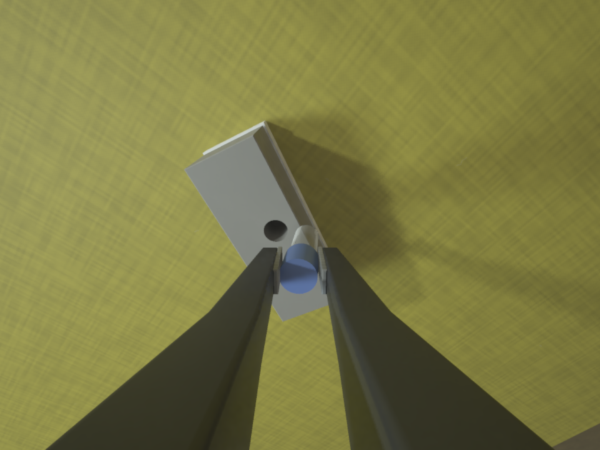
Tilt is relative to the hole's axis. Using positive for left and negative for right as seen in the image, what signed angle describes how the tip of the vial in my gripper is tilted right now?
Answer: -6°
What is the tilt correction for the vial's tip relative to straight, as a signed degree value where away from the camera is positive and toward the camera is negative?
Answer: -7°
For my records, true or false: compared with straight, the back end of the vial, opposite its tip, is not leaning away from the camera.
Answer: True
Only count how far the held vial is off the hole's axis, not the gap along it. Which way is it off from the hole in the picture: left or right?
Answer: Right
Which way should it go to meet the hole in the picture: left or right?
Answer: Left
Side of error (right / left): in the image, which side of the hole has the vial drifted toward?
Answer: Right
